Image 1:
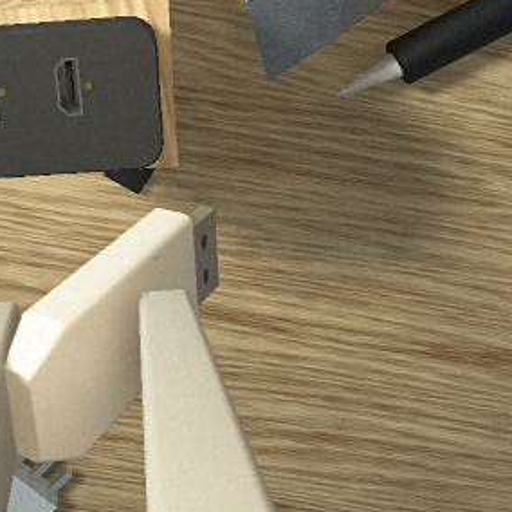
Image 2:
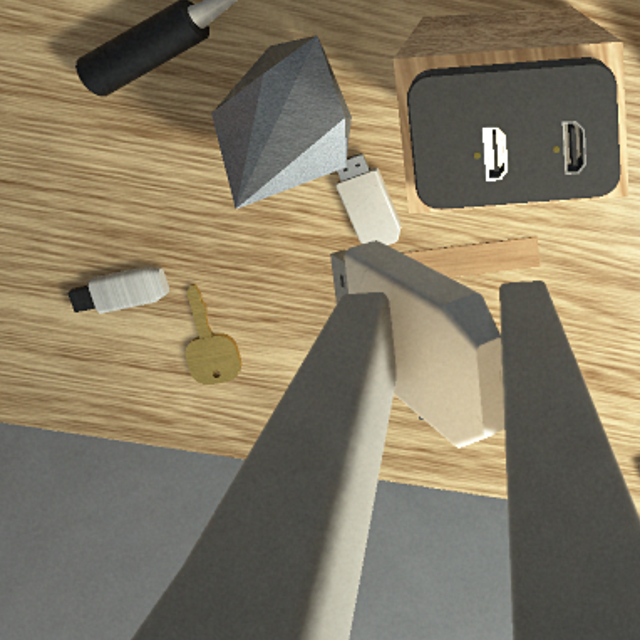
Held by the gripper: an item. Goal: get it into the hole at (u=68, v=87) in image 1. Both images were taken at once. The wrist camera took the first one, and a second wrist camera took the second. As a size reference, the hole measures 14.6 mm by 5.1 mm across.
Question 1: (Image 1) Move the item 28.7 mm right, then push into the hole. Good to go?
No. That move goes the wrong way. Swing the item's tail end 33° right and 7° towards the camera, pivoting on its tip. Move the item 28.7 mm left. Then push it straight in.
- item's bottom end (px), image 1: (205,243)
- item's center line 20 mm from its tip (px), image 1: (138,306)
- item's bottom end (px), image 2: (346,287)
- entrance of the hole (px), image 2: (495,153)
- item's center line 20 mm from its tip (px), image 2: (399,323)
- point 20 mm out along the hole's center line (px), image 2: (497,174)
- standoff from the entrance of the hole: 89.2 mm
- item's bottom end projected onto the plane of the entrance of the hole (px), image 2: (396,152)
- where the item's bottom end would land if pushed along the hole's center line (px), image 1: (176,88)
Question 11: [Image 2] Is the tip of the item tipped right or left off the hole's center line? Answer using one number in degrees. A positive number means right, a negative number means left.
-32
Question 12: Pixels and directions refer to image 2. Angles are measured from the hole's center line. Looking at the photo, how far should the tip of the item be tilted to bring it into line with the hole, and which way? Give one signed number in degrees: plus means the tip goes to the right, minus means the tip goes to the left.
32°
